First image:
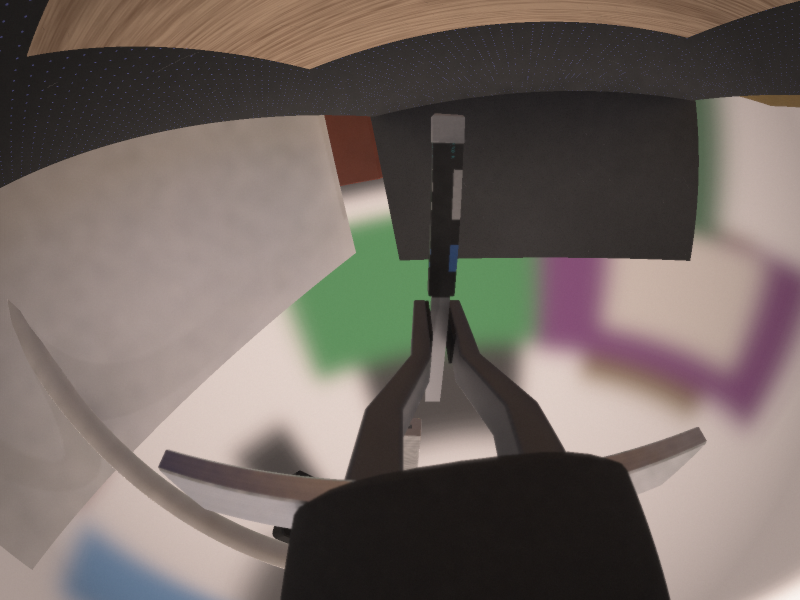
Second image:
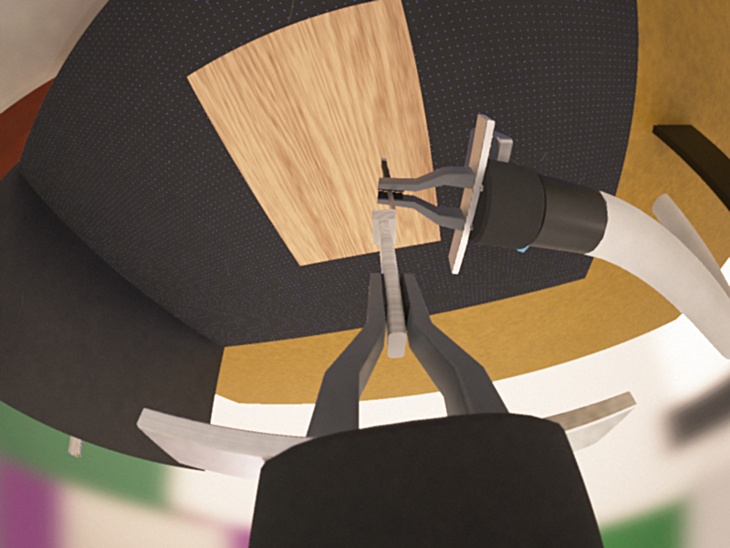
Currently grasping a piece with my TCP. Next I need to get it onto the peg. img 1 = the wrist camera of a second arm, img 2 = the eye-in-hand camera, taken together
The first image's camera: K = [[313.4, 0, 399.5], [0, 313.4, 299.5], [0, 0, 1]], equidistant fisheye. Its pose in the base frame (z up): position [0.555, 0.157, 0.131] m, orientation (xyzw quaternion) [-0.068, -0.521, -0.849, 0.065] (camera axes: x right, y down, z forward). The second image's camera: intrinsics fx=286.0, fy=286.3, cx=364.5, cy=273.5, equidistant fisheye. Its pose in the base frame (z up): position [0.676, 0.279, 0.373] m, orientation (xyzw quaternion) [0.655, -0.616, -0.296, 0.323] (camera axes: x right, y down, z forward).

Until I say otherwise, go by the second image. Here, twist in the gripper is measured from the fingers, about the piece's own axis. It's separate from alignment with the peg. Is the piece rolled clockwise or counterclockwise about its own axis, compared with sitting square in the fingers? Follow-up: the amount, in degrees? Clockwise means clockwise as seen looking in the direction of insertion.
4° counterclockwise
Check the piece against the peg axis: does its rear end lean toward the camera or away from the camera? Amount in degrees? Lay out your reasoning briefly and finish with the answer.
Leading end at (383, 221)
50 mm back along its center line: (390, 283)
If it were straight, that would be at (390, 283)
The difference has a component of 0.0 px away from the camera
At about 1.72 px/mm, that's 0.0 / 1.72 = 0.0 mm
Its rear end leans asin(0.0 / 50) = 0° that way
Answer: 0°
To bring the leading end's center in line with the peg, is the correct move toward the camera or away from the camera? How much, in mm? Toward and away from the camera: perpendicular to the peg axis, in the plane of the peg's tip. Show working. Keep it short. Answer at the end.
The second image: leading end at (383, 221), peg at (393, 213)
The first image: leading end at (405, 426), peg at (432, 400)
Let g be the gap along the axis, d the offset away from the second image's camera, and s the offset to the right in the second image
s ≈ -7.1 mm
In the second image it looks 3.2 mm out along the axis: 0.5 g + 0.87 d + 0.03 s = 3.2
In the first image it looks 14.3 mm out along the axis: 0.7 g + 0.04 d + 0.71 s = 14.3
Solving: g = 28.3 mm, d = -12.4 mm
Answer: 12.4 mm away
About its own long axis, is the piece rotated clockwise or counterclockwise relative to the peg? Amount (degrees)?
4° counterclockwise
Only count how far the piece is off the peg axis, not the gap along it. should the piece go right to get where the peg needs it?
yes
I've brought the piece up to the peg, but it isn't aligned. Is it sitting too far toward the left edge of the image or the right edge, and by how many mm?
The left edge, 7.1 mm
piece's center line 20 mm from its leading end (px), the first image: (404, 448)
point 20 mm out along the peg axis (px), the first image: (429, 430)
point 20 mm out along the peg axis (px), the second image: (396, 230)
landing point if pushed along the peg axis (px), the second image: (380, 199)
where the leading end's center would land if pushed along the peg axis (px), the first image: (406, 385)
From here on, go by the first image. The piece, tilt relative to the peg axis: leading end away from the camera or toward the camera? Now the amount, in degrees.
0°
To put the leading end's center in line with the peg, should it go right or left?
right
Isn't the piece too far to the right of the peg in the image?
No
